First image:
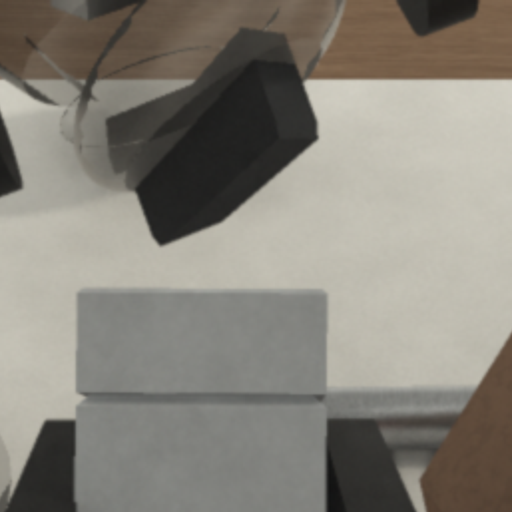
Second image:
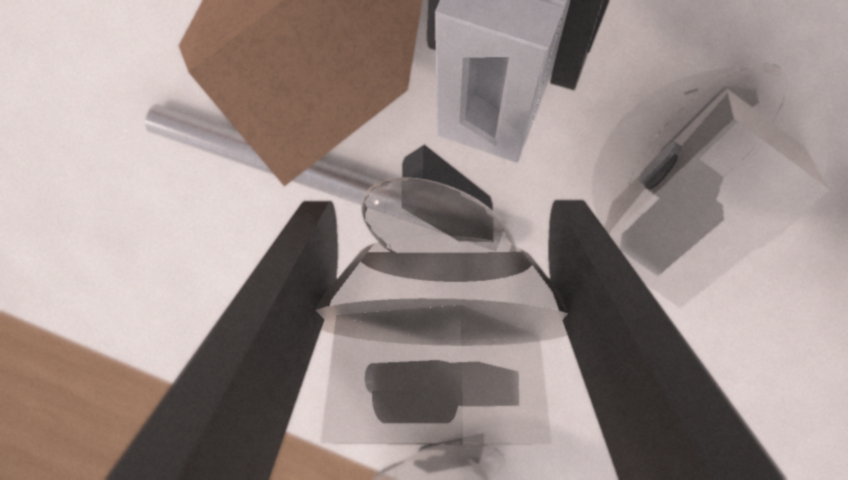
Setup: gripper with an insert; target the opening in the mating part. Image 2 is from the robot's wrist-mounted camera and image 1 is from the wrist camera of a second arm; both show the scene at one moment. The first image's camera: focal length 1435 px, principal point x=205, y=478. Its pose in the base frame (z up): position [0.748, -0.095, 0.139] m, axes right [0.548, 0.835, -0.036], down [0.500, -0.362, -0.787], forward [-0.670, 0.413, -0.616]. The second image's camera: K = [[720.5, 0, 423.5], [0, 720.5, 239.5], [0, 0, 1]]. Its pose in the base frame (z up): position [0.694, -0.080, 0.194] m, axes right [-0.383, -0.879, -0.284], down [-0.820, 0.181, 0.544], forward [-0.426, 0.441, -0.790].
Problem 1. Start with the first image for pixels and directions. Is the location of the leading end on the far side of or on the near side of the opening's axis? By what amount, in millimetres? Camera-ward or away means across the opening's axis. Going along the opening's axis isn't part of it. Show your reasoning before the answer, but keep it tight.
The first image: leading end at x=240, y=191, opening at x=214, y=321
The second image: leading end at x=446, y=174, opening at x=482, y=100
Let g be the gap along the axis, d the offset away from the first image's camera, and s the offset to the right in the first image
s ≈ 2.3 mm
In the first image it looks 12.7 mm out along the axis: 0.99 g - 0.11 d = 12.7
In the second image it looks 15.7 mm out along the axis: 0.9 g + 0.44 d + 0.07 s = 15.7
Solving: g = 13.6 mm, d = 7.4 mm
Answer: Far side, 7.4 mm

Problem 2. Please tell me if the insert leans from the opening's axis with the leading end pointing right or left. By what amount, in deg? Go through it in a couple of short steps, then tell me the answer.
Leading end at x=240, y=191
10 mm back along its center line: x=204, y=95
If it were straight, that would be at x=241, y=88
The difference has a component of 36.3 px left
At about 10.25 px/mm, that's 36.3 / 10.25 = 3.5 mm
Its tail end leans asin(3.5 / 10) = 20° that way, so its leading end points right
Answer: Right, 20°

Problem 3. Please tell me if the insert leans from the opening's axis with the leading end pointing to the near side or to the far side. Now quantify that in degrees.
Near side, 1°

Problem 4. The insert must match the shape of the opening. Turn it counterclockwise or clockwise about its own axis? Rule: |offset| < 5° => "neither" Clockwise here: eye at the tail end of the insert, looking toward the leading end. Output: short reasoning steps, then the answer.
Across its leading end, its midline runs from x=213, y=198 to x=266, y=184
Matched to the opening, that would run from x=211, y=201 to x=269, y=180
So it's rolled about 25° counterclockwise
Answer: Clockwise
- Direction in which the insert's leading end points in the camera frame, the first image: [0.34, 0.94, -0.02]
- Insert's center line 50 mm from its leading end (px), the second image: x=447, y=440
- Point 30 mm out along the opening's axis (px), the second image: x=425, y=243
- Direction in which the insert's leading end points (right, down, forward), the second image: [0.01, -0.96, 0.27]
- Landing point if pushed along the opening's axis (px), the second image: x=470, y=115
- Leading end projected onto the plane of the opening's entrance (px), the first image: x=238, y=330
